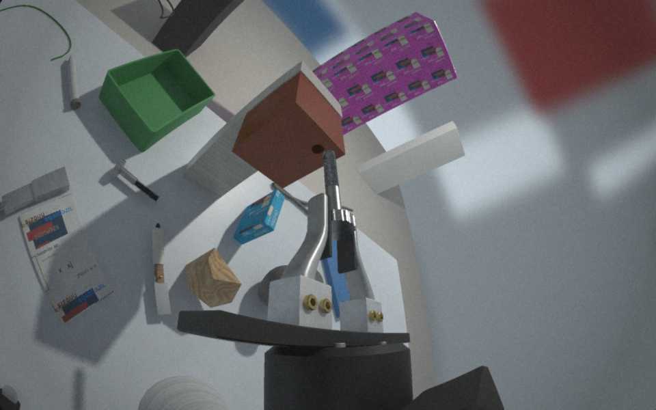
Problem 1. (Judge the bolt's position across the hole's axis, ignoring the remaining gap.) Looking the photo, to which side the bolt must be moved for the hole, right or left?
Left

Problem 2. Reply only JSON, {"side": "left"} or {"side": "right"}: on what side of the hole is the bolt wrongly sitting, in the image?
{"side": "right"}

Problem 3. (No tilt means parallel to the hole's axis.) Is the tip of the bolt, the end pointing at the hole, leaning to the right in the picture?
No

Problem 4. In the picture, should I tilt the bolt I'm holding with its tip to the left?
No

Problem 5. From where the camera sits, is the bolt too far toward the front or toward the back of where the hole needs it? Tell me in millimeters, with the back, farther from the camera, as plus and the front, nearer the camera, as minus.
-4.9 mm

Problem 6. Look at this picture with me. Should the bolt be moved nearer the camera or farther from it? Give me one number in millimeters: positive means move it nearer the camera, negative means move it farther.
-4.9 mm

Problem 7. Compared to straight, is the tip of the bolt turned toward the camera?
No

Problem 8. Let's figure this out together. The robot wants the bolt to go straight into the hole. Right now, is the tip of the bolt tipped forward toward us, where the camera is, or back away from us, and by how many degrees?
Back away from us, 1.7 degrees.

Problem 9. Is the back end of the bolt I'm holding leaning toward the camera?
Yes.
